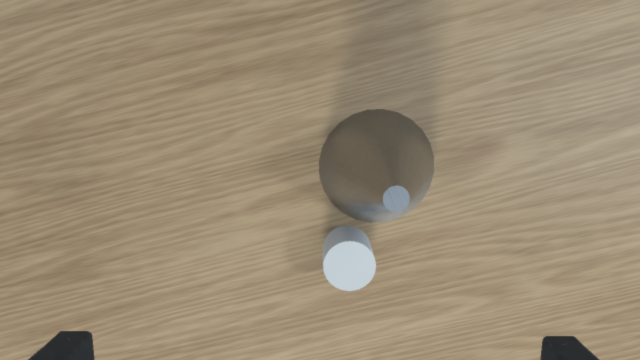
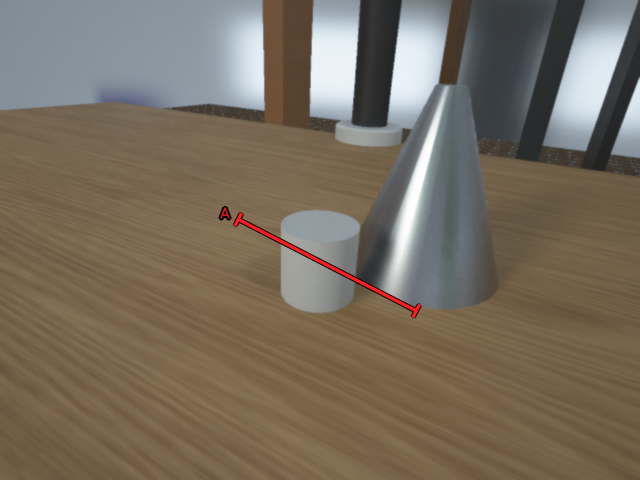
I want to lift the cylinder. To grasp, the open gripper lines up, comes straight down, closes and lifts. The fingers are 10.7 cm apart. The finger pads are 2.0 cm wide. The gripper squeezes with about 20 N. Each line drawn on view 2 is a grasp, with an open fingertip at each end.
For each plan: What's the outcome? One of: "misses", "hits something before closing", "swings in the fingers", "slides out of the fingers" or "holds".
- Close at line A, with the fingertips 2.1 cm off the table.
holds
